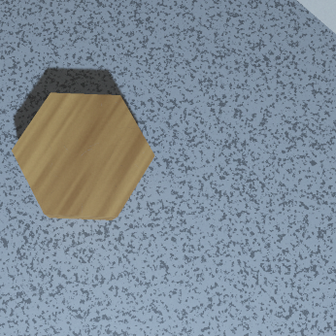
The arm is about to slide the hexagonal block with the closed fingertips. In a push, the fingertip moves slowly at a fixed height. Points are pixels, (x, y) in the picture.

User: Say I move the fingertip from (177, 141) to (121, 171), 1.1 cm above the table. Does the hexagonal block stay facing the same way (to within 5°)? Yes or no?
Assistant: No
